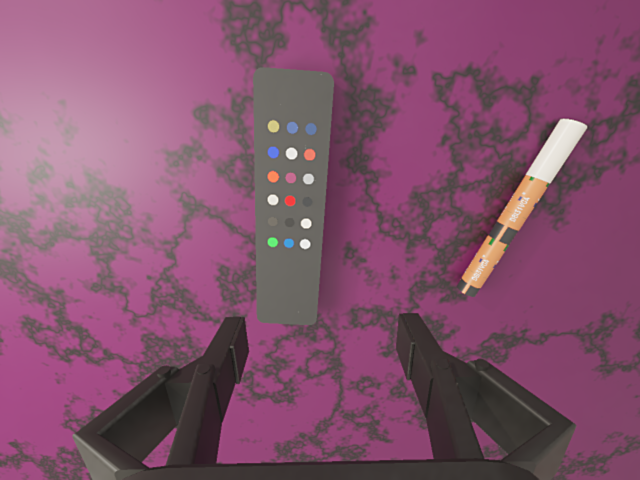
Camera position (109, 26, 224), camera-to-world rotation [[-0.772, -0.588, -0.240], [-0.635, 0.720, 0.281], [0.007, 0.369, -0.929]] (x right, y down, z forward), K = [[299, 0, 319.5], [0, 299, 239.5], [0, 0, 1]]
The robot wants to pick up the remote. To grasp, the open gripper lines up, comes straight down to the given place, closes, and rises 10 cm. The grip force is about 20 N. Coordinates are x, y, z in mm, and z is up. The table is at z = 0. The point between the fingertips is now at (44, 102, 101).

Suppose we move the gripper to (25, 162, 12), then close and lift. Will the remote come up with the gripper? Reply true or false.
true
